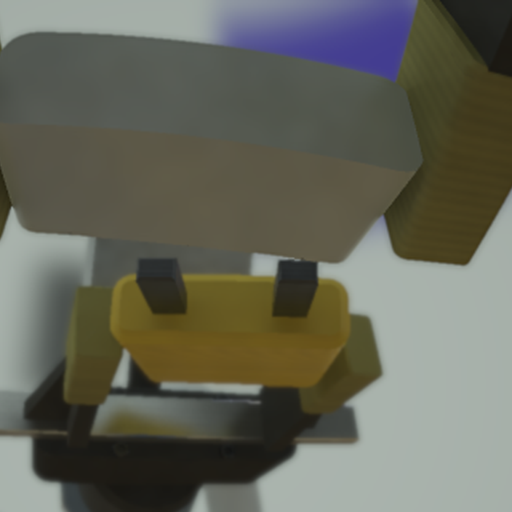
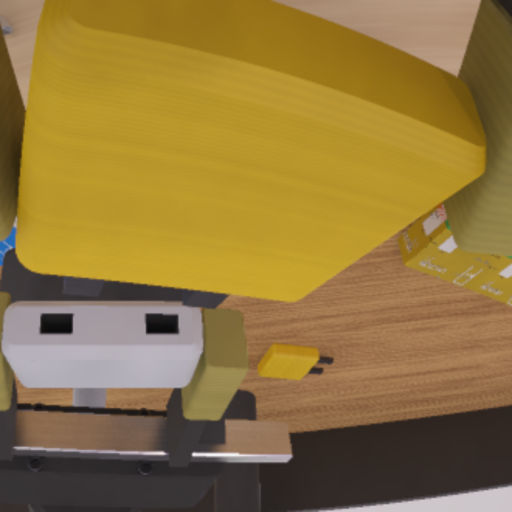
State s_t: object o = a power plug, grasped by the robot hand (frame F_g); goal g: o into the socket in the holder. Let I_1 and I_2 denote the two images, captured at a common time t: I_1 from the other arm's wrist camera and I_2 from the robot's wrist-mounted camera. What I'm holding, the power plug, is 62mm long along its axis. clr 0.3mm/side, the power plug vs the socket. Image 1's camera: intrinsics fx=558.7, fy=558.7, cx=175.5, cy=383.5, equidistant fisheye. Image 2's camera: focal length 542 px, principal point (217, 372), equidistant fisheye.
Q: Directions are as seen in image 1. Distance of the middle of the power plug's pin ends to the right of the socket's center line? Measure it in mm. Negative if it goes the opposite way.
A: 5.9
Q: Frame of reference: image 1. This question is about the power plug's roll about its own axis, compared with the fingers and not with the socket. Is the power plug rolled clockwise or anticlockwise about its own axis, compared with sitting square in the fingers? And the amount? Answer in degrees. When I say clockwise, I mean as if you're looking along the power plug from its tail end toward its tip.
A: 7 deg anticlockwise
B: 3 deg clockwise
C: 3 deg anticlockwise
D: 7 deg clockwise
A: C
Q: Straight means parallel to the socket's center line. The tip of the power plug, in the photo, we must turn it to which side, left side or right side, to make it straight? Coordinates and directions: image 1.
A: right
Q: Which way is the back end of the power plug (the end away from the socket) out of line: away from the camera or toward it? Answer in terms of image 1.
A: Away from the camera
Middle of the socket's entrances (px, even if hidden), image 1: (199, 213)
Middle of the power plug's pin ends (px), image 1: (226, 268)
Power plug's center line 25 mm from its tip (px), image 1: (230, 317)
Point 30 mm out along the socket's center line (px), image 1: (177, 303)
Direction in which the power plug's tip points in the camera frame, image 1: [-0.12, -0.18, -0.98]
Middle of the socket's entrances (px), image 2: (109, 323)
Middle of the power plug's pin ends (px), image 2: (140, 292)
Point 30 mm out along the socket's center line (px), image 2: (104, 247)
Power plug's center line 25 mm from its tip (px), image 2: (181, 229)
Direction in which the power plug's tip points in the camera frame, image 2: [-0.36, 0.22, 0.91]
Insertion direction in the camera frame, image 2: [-0.16, 0.32, 0.94]
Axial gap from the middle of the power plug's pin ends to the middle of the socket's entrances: 14.8 mm
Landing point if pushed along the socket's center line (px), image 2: (138, 324)
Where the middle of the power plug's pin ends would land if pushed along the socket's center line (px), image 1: (246, 218)
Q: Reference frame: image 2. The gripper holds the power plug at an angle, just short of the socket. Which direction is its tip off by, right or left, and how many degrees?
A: Left, 12 degrees
